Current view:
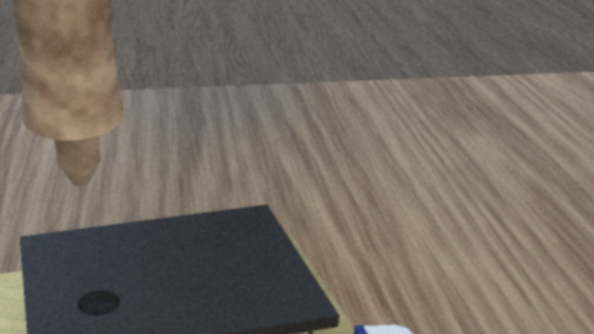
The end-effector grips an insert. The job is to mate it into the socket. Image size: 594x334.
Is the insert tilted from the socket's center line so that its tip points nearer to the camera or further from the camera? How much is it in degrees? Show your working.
Tip at x=81, y=181
20 mm back along its center line: x=67, y=56
If it were straight, that would be at x=67, y=52
The difference has a component of 3.9 px nearer to the camera
At about 2.3 px/mm, that's 3.9 / 2.3 = 1.7 mm
Its top leans asin(1.7 / 20) = 5° that way, so its tip points further from the camera
So: further, 5°

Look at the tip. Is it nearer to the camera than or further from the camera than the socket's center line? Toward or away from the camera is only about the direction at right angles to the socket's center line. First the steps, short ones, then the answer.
Tip at x=81, y=181, socket at x=98, y=302
Gap along the axis ≈ 21.3 mm
Pushed straight in, it lands at x=92, y=296
Its miss has a component of 7.2 px further from the camera
Scale that way ≈ 3.56 px/mm
Offset = 7.2 / 3.56 = 2.0 mm
So: further

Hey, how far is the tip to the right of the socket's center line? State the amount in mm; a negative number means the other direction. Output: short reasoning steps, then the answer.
Tip at x=81, y=181, socket at x=98, y=302
Gap along the axis ≈ 21.3 mm
Pushed straight in, it lands at x=92, y=296
Its miss has a component of 5.0 px to the left
Scale that way ≈ 6.12 px/mm
Offset = 5.0 / 6.12 = 0.8 mm
So: -0.8

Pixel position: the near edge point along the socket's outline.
x=99, y=315

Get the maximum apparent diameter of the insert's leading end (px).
18 px

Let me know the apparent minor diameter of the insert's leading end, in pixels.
9 px

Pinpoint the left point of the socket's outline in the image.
x=77, y=305

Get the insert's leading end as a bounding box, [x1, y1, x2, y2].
[72, 176, 90, 186]

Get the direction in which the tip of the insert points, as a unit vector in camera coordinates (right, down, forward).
[0.02, 0.81, 0.59]

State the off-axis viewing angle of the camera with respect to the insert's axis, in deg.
58°
